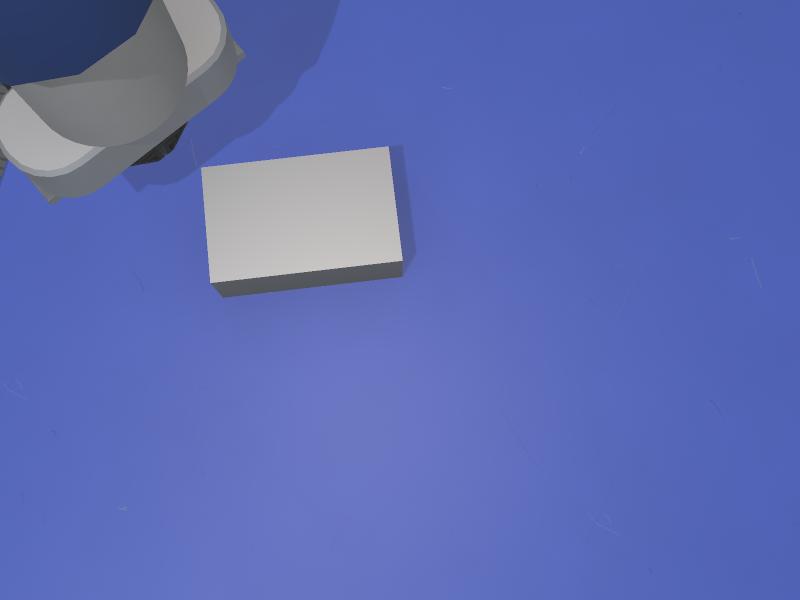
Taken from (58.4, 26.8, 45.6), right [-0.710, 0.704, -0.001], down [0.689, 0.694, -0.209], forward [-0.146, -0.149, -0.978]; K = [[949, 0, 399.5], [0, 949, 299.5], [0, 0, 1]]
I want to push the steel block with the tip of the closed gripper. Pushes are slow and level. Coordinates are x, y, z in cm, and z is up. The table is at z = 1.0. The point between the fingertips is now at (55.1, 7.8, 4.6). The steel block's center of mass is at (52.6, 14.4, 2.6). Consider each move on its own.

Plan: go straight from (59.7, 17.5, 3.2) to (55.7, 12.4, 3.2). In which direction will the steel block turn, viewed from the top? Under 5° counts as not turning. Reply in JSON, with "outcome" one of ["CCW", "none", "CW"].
{"outcome": "CW"}

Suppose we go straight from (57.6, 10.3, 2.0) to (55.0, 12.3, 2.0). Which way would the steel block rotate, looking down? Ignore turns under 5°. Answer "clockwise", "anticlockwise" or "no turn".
no turn

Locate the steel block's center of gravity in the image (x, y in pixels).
(304, 223)

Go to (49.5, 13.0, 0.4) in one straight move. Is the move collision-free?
No

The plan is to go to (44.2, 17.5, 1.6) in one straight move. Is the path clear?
No

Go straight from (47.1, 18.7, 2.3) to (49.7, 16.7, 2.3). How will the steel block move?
It slides along with almost no turn.

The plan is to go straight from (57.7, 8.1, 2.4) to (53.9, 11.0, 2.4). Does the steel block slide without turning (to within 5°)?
No

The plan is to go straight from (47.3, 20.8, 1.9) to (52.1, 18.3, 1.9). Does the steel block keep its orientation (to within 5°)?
No.
